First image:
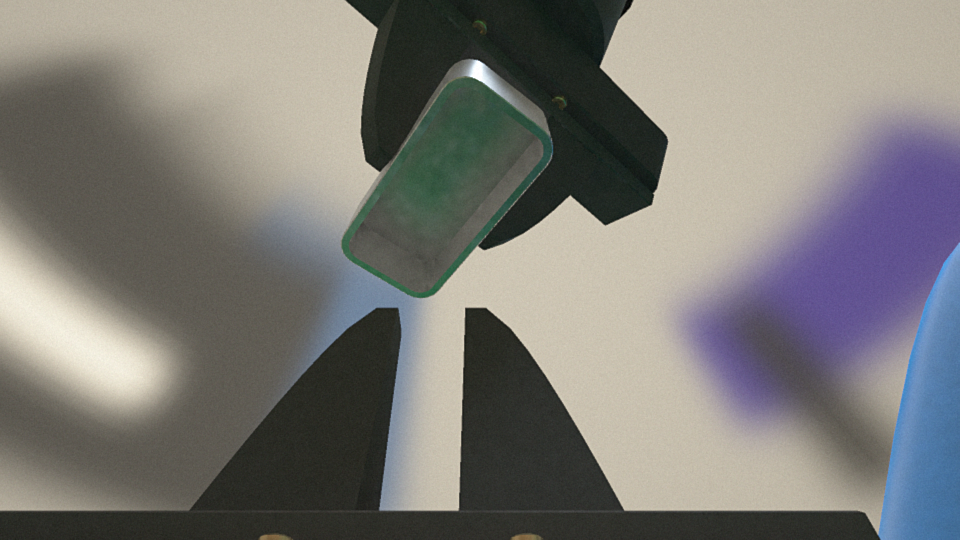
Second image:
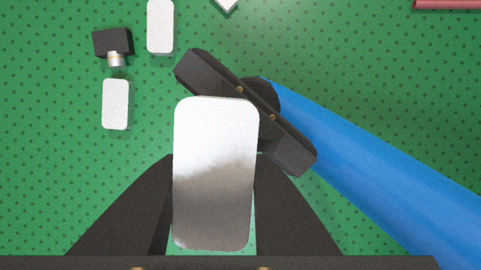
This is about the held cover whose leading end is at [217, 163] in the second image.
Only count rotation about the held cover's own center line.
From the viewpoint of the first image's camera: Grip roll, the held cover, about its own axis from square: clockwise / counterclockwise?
Counterclockwise
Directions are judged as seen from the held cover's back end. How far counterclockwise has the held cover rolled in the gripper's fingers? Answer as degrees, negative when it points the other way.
-4
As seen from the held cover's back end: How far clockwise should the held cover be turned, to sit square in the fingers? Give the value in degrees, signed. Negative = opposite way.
-4
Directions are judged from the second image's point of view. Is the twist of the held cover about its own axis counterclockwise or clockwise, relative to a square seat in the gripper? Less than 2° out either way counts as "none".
Clockwise
